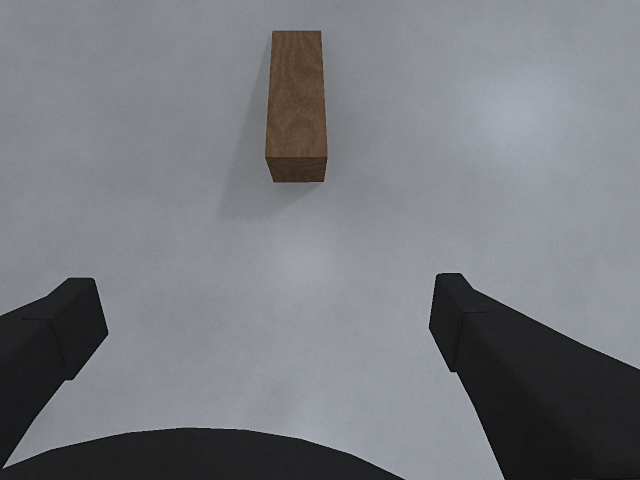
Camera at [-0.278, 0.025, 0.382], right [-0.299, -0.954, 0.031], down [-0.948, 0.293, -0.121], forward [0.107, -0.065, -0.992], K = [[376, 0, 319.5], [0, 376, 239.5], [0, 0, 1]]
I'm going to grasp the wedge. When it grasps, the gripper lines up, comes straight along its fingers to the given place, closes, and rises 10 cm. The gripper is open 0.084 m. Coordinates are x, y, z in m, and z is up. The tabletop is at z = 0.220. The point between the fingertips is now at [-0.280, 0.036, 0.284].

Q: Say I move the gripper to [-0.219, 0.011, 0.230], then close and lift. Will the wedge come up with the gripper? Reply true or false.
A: true

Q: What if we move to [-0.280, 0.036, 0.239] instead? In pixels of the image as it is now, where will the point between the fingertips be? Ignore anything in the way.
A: [281, 298]

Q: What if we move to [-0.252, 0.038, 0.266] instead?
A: [244, 215]

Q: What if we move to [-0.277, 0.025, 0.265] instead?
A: [309, 281]
